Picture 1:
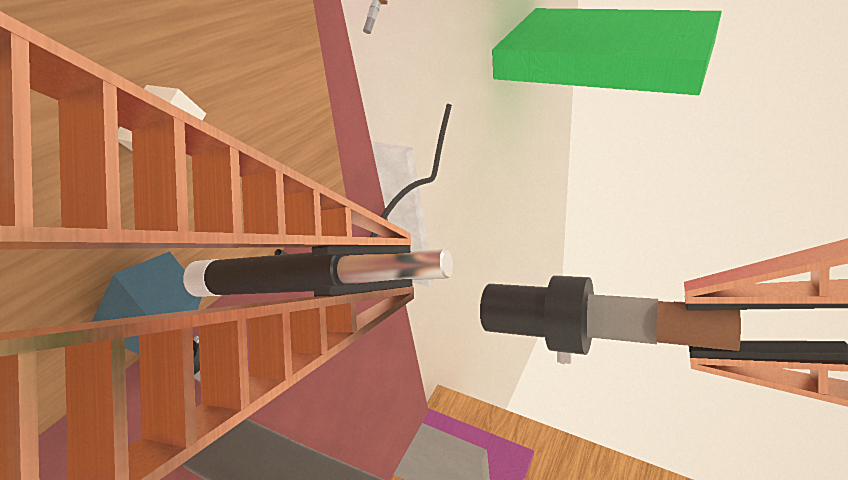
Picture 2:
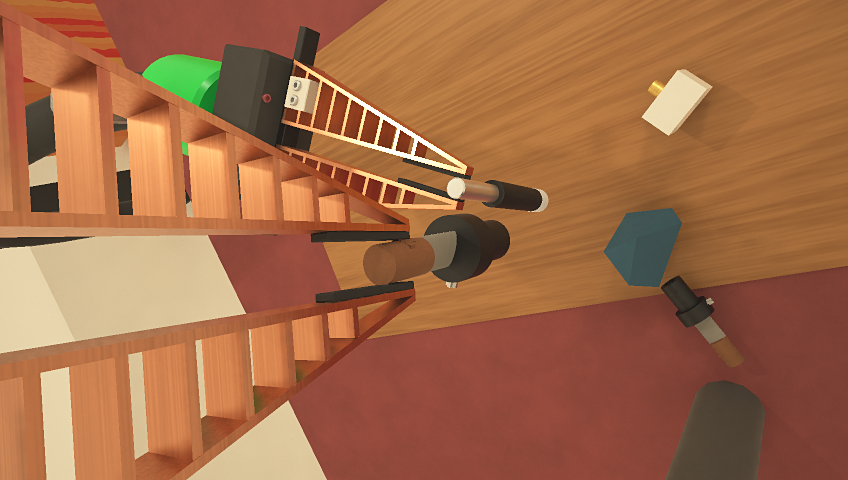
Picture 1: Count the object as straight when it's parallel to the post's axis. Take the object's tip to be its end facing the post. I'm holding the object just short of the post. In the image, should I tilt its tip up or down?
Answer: Down

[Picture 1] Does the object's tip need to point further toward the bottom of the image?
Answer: Yes

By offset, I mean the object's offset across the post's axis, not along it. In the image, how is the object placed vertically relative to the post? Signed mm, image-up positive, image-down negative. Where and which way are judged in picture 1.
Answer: -13.9 mm

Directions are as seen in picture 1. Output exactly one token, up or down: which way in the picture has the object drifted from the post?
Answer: down

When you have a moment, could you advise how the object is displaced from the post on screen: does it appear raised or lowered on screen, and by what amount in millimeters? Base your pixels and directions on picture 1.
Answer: Lowered, 13.9 mm

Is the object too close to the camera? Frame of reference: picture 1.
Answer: No.

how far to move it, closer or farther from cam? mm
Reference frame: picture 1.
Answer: closer, 24.2 mm
